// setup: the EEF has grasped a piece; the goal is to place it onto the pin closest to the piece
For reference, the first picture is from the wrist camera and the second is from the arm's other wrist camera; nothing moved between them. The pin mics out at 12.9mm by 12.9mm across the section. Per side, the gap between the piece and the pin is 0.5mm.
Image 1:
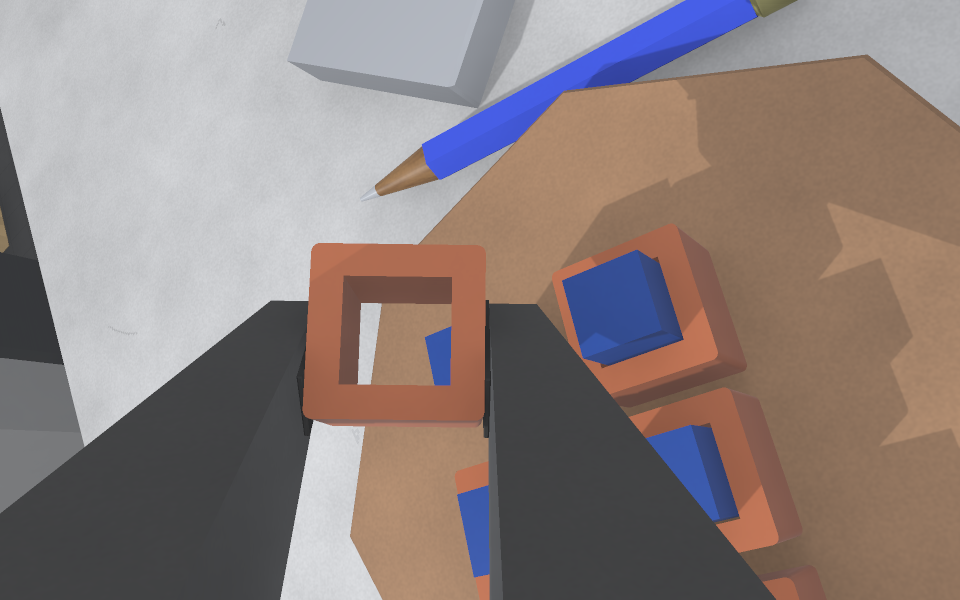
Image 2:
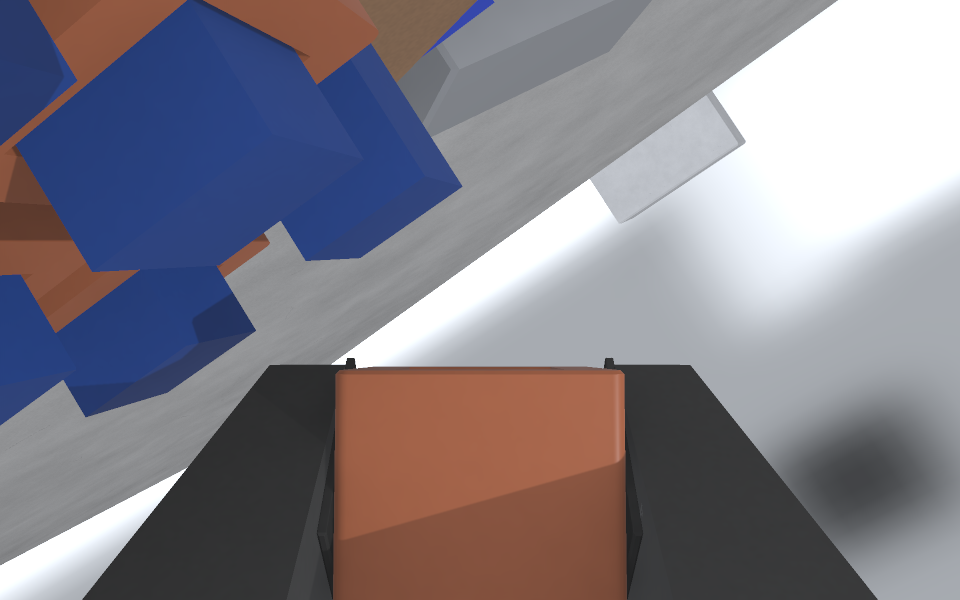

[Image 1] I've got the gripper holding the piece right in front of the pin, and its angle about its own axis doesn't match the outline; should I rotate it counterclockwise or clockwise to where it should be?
Rotate it 15° counterclockwise.
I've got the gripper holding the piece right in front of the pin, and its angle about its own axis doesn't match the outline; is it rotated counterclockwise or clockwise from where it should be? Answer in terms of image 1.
It's rotated 15° clockwise from where it should be.
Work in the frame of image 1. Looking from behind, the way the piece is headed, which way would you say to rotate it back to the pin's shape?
Counterclockwise.
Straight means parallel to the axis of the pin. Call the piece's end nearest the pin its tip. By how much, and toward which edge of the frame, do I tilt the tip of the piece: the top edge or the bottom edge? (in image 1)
7° toward the top edge
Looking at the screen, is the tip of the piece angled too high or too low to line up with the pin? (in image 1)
Too low
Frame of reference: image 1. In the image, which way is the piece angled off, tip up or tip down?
Tip down
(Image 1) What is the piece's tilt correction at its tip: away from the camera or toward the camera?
The tip needs 32° toward the camera.
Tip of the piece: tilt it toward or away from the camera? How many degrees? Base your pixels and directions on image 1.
Toward, 32°
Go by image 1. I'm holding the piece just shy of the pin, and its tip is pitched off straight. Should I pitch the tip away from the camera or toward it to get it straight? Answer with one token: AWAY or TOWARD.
TOWARD
